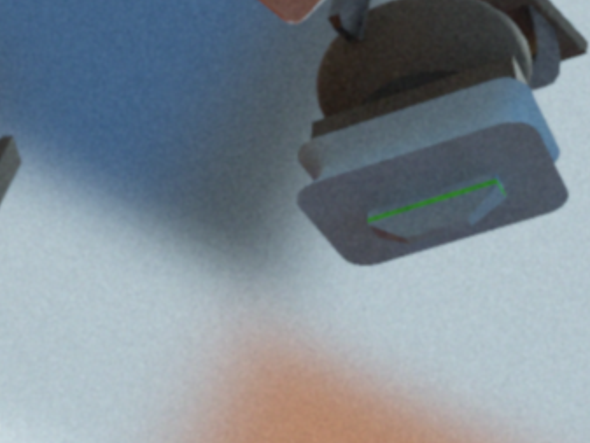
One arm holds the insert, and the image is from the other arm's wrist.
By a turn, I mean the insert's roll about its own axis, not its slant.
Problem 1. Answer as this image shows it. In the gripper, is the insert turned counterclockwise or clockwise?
clockwise

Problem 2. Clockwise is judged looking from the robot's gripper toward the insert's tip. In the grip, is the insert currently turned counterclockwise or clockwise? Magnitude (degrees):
15 degrees counterclockwise

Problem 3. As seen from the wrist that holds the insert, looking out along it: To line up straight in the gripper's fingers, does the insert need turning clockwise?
yes

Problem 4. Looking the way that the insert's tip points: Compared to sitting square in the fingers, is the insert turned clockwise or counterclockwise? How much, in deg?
15 degrees counterclockwise
